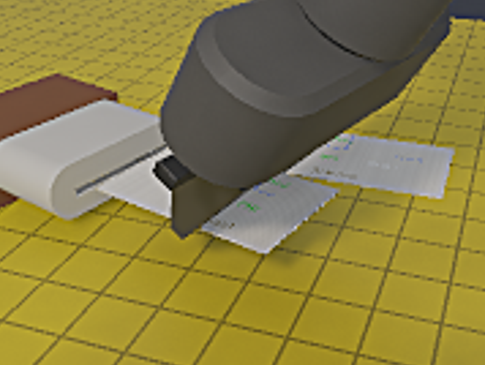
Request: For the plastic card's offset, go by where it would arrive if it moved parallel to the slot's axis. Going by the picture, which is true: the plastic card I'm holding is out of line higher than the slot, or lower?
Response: higher

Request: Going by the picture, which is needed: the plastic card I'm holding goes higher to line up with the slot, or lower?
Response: lower

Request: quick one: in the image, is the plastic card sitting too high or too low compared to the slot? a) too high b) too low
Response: a

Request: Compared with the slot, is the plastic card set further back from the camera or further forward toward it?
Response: Further forward

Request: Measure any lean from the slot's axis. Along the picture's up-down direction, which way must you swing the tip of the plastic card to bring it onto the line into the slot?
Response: Upward

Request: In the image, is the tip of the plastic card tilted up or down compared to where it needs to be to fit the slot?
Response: down

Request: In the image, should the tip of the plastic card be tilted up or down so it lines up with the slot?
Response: up
